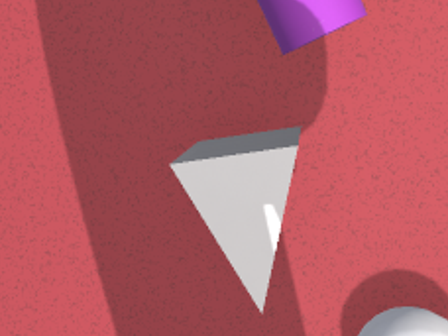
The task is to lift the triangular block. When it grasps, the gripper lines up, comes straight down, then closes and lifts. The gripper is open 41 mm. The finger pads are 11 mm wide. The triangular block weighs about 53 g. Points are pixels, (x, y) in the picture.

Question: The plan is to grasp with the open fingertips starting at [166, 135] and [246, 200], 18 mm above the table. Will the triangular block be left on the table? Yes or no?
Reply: Yes
